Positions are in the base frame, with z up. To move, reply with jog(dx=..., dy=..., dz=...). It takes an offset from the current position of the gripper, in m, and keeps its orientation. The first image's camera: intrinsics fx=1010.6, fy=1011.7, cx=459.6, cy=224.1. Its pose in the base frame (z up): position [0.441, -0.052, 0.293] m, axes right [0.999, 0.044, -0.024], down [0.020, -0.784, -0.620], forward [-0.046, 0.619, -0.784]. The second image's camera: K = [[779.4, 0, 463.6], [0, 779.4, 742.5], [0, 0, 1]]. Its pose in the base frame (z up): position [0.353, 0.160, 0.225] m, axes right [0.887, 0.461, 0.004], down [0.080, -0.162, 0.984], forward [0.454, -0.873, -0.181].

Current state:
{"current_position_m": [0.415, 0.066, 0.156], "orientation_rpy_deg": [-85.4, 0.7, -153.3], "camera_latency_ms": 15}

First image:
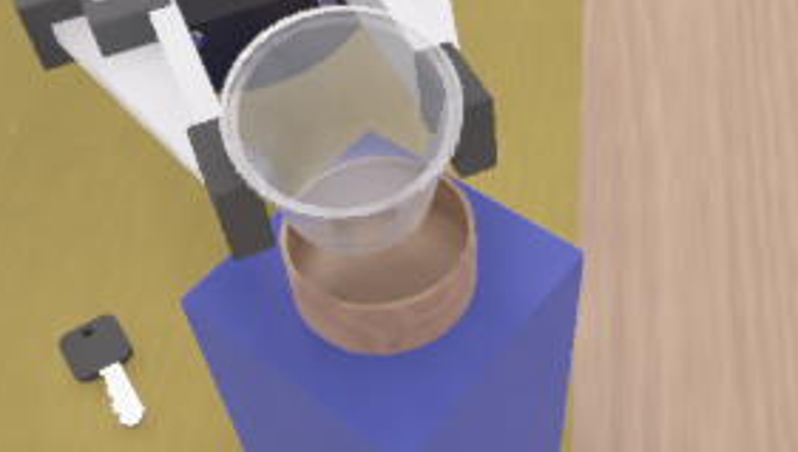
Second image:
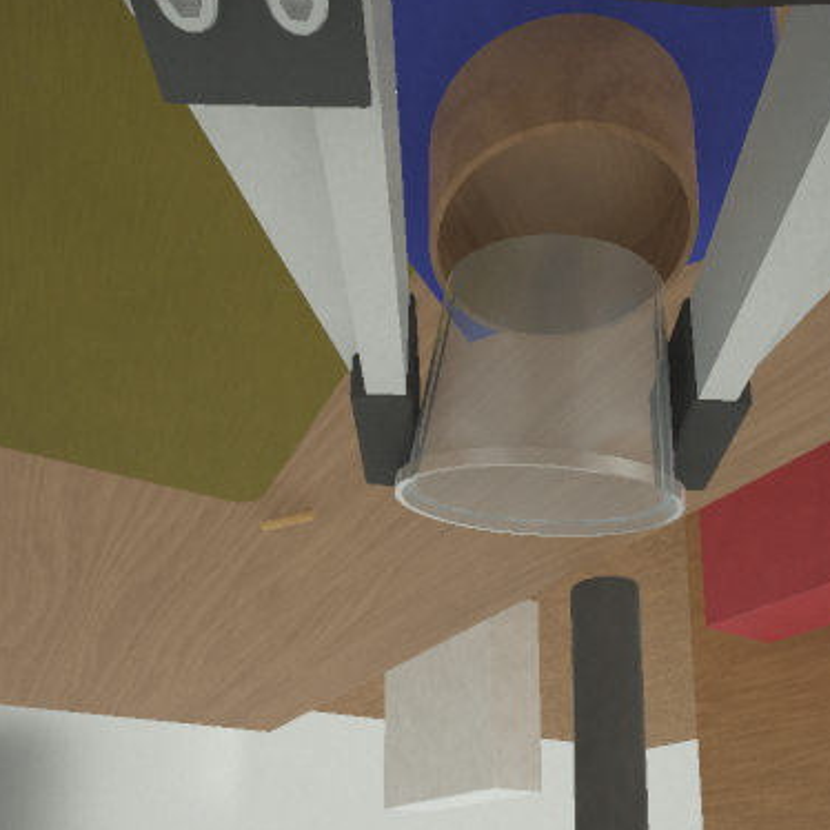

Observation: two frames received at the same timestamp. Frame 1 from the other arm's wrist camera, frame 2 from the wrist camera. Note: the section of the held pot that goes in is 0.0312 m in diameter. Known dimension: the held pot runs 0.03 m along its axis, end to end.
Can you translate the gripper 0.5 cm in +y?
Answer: jog(dx=0.000, dy=0.005, dz=0.000)

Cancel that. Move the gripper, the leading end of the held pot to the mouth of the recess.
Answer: jog(dx=0.003, dy=-0.003, dz=-0.012)

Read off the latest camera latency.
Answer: 15 ms
